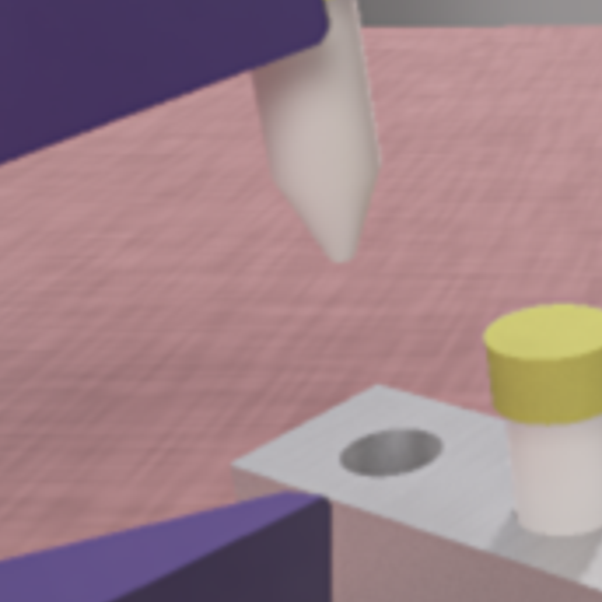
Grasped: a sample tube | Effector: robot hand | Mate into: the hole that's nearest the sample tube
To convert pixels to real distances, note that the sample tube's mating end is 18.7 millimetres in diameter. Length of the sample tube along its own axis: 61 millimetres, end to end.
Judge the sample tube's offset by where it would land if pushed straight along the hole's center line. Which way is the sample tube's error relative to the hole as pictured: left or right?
Left
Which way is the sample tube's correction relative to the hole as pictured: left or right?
Right
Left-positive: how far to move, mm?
-3.6 mm
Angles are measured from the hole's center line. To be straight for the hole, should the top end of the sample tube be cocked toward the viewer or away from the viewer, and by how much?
Away from the viewer, 5°
